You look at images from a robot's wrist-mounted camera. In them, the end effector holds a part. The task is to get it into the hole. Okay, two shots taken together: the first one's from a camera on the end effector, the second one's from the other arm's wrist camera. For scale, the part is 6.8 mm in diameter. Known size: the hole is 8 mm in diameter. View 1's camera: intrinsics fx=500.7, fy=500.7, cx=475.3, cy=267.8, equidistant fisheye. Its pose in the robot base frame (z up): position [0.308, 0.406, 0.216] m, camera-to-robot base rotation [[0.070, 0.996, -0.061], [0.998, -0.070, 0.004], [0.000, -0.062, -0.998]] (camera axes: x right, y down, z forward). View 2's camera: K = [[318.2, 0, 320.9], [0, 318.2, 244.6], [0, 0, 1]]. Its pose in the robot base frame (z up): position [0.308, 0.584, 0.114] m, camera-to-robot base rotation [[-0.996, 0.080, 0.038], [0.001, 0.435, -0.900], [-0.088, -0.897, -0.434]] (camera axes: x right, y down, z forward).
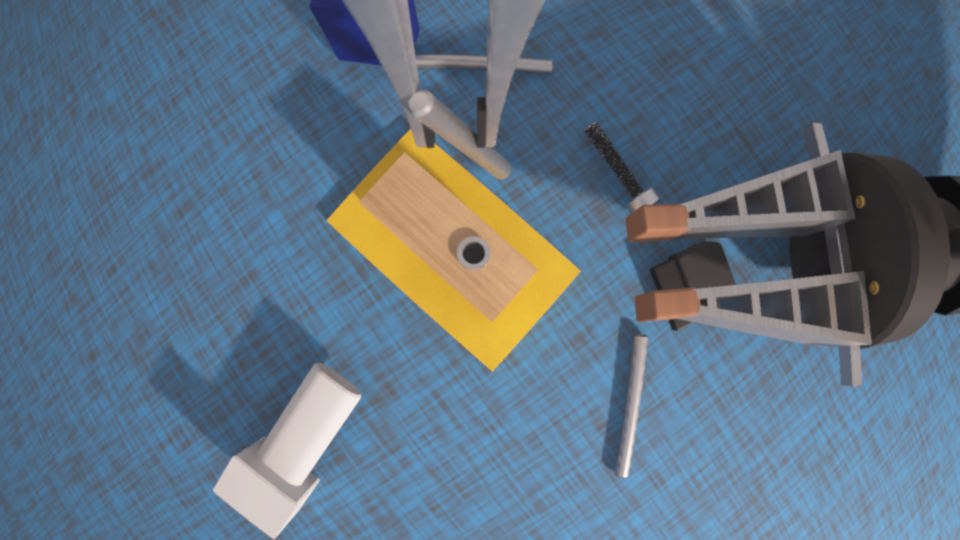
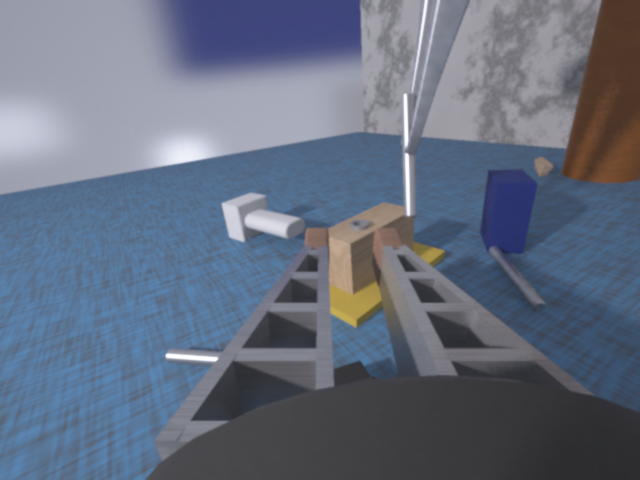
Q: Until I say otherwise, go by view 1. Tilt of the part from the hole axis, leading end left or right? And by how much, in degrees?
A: right, 20°
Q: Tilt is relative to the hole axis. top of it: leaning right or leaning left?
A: left
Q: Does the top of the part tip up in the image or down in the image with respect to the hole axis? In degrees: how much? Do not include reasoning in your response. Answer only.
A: 0°
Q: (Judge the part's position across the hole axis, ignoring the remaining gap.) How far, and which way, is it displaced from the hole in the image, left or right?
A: 10 mm right
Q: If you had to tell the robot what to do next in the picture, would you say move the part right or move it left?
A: I'd say move it left.
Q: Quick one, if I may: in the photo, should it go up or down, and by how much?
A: Down, 28 mm
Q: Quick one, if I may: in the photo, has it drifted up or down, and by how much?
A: Up, 28 mm
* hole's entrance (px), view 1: (473, 252)
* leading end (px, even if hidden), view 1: (502, 170)
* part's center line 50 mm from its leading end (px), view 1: (445, 123)
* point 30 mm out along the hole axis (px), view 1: (473, 243)
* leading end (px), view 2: (410, 217)
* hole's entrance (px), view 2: (359, 223)
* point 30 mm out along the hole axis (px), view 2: (357, 173)
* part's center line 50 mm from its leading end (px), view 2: (408, 124)
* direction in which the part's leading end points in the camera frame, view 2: [0.05, 0.99, 0.10]
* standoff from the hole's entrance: 6 mm
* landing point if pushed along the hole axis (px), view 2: (410, 227)
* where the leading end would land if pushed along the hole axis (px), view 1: (501, 174)
